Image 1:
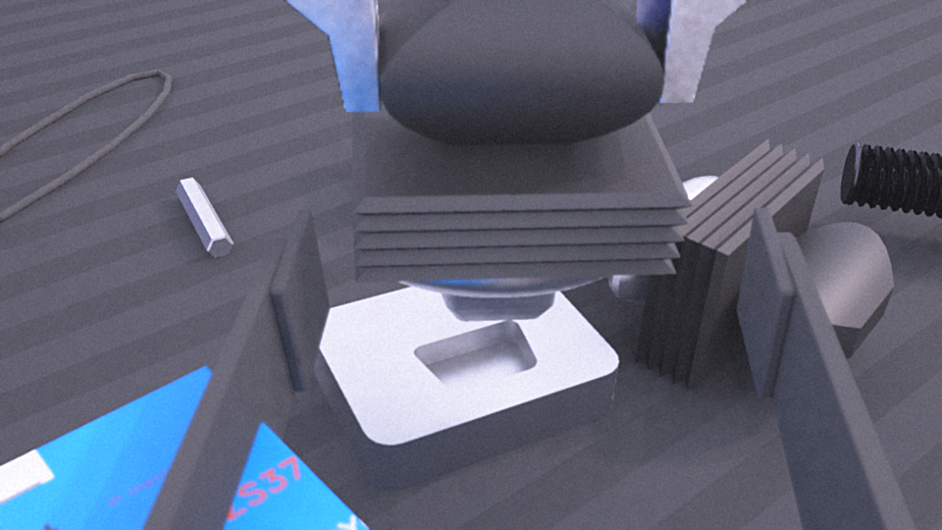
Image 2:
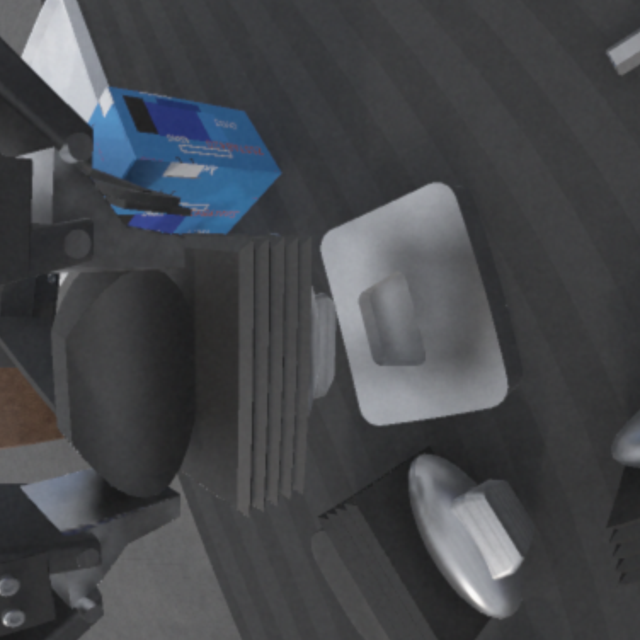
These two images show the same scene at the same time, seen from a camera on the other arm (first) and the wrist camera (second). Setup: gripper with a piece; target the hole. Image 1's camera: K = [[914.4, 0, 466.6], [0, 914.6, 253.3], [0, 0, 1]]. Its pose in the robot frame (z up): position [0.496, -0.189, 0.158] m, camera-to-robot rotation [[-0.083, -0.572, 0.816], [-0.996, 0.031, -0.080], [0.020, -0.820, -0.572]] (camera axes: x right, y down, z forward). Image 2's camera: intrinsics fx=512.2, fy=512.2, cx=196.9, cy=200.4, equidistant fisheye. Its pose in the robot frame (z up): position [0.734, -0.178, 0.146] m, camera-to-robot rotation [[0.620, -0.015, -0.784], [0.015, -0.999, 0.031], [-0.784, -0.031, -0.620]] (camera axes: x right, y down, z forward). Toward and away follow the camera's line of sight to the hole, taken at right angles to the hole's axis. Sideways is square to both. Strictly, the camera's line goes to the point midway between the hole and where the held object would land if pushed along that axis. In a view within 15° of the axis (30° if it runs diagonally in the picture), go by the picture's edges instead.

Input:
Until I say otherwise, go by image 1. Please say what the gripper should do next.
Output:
Swing the piece's back end 5° further from the camera, pivoting on its tip. Twist it 20° anticlockwise, as seen from its back end. Move the piece 2.9 mm to the left and 8.7 mm further from the camera. Then slide it straight in.
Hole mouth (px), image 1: [479, 355]
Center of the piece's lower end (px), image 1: [495, 297]
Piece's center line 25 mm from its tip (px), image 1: [503, 203]
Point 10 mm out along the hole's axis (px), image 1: [481, 322]
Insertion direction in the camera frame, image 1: [-0.02, 0.82, 0.57]
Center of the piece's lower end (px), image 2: [315, 339]
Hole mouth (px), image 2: [390, 323]
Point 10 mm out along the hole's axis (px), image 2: [372, 329]
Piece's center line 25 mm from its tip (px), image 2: [242, 355]
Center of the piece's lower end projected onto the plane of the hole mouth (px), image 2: [364, 325]
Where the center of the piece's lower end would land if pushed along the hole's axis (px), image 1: [491, 381]
